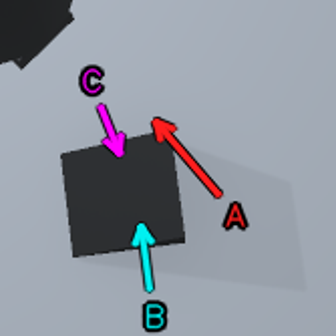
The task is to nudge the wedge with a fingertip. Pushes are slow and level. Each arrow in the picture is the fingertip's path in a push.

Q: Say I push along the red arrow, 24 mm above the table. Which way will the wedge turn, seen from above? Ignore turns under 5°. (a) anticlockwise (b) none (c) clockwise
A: a
